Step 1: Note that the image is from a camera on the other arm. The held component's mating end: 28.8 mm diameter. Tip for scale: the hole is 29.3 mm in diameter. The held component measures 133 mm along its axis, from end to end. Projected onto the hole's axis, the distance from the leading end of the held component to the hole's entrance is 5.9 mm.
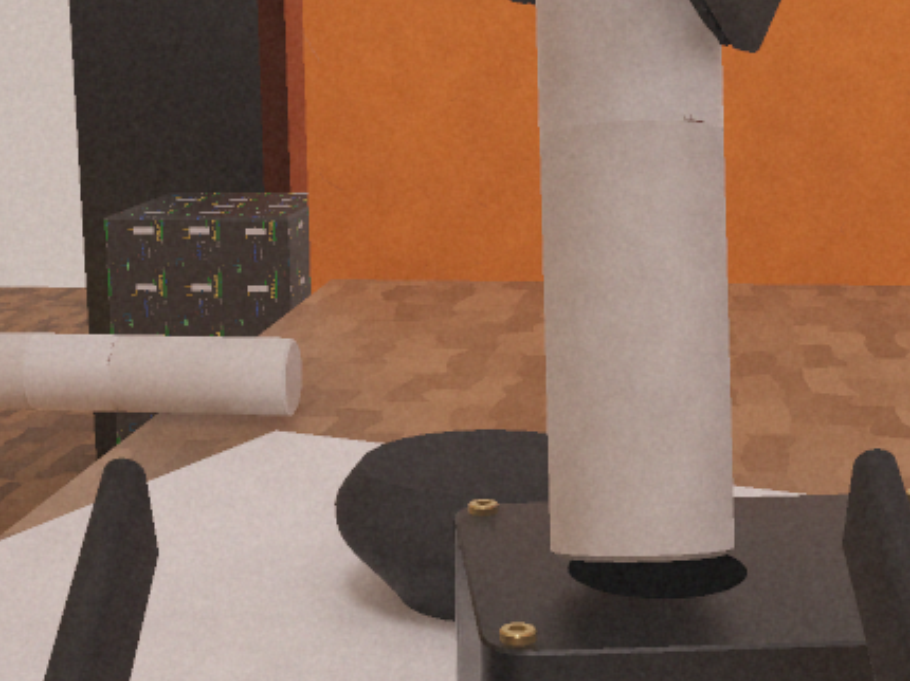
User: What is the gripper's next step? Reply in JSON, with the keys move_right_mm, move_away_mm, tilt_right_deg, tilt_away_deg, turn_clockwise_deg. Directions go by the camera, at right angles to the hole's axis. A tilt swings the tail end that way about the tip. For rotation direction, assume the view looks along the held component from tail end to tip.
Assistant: {"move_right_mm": 2.4, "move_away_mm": 10.9, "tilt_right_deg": 2, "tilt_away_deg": -13, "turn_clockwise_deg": 0}
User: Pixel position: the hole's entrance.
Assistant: (656, 569)
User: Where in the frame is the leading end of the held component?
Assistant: (642, 554)
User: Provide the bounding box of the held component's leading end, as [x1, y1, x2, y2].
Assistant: [560, 547, 725, 562]
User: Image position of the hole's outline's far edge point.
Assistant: (657, 542)
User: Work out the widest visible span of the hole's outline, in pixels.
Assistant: 179 px
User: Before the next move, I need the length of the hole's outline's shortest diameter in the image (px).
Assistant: 56 px
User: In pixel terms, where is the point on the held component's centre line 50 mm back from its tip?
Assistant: (633, 236)
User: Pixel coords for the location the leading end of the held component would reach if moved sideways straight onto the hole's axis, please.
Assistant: (657, 534)
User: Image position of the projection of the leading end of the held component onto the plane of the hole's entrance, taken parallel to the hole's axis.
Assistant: (641, 590)
